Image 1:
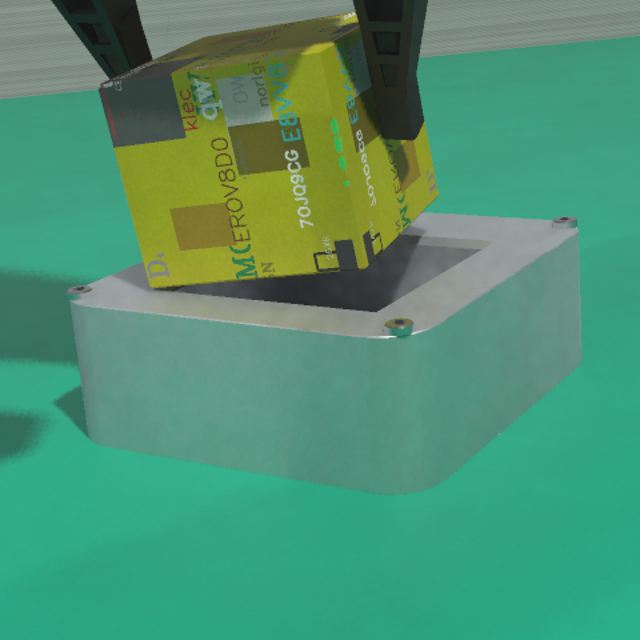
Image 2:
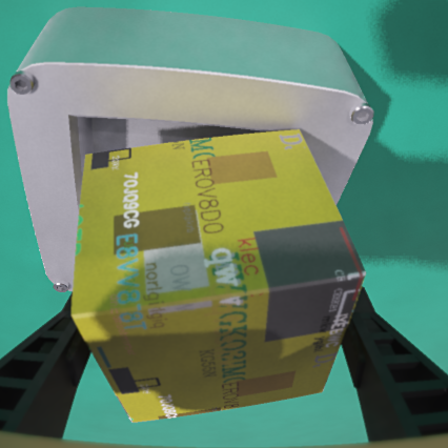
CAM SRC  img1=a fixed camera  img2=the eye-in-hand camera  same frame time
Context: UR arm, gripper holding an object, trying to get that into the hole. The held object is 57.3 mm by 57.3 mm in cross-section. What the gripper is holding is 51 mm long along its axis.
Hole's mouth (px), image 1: [328, 264]
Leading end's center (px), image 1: [300, 241]
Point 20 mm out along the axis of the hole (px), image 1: [322, 187]
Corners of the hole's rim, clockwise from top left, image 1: [163, 287], [293, 228], [485, 242], [373, 309]
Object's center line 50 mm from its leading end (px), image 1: [256, 47]
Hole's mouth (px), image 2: [176, 203]
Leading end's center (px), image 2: [199, 216]
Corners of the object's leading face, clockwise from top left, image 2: [85, 153], [298, 128], [284, 263], [124, 285]
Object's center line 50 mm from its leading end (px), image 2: [225, 362]
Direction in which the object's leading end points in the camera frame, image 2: [-0.18, -0.74, 0.64]
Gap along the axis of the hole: 6 mm
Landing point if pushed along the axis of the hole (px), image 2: [199, 201]
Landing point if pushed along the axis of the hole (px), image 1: [302, 264]
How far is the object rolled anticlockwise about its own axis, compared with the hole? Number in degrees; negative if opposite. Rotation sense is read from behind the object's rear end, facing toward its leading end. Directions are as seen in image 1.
+9.7
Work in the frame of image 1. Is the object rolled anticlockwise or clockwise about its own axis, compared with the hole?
Anticlockwise
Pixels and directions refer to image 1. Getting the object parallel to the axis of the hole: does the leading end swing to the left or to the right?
Left
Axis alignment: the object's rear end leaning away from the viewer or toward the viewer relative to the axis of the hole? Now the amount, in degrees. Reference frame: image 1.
Toward, 0.6°
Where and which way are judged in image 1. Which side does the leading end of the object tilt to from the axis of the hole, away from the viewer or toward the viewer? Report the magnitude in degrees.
Away, 0.6°
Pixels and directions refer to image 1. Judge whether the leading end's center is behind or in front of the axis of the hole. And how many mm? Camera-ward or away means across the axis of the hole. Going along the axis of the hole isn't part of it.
Behind, 3 mm
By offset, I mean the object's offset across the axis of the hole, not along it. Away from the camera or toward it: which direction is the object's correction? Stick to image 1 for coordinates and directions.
Toward the camera.
